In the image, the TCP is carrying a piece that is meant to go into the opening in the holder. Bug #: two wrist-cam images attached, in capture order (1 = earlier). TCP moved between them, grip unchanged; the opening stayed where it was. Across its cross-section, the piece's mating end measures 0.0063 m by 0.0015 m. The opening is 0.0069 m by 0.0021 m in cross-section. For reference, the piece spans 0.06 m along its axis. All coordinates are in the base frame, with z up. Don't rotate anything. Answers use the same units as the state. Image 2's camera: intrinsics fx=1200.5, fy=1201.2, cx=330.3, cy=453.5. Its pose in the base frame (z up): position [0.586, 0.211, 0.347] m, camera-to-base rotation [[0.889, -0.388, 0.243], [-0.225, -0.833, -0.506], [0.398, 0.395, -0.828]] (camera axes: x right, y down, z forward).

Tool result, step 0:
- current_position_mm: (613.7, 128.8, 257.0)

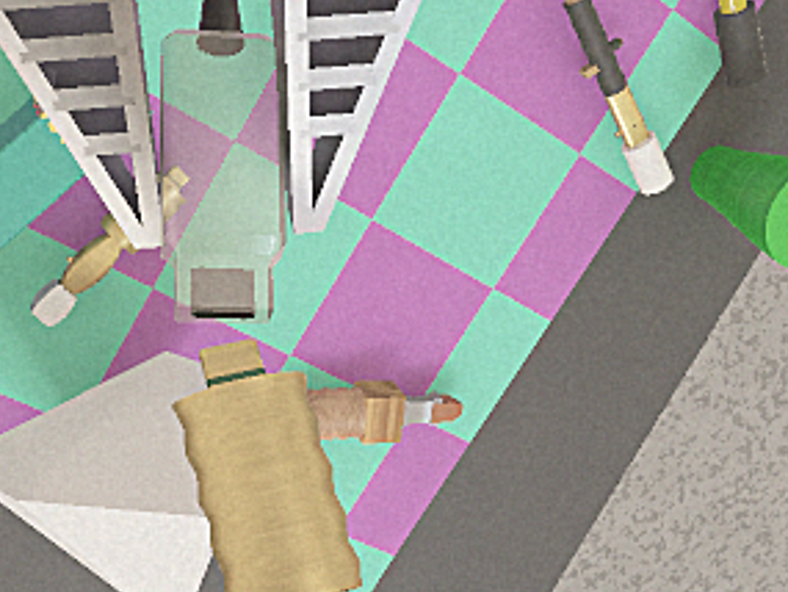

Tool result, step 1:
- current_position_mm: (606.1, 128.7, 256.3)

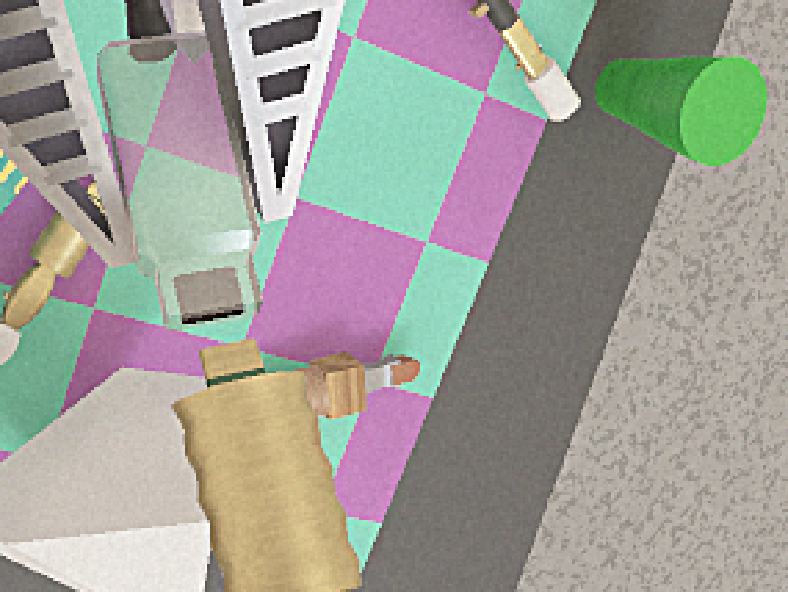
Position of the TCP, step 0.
(613.7, 128.8, 257.0)
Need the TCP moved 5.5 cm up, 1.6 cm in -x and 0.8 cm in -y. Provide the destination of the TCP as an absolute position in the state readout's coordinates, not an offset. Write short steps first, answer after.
Now at (606.1, 128.7, 256.3)
Move by (-16.0, -8.0, 55.0)
x: 606.1 - 16.0 = 590.1
y: 128.7 - 8.0 = 120.7
z: 256.3 + 55.0 = 311.3
Final answer: (590.1, 120.7, 311.3)
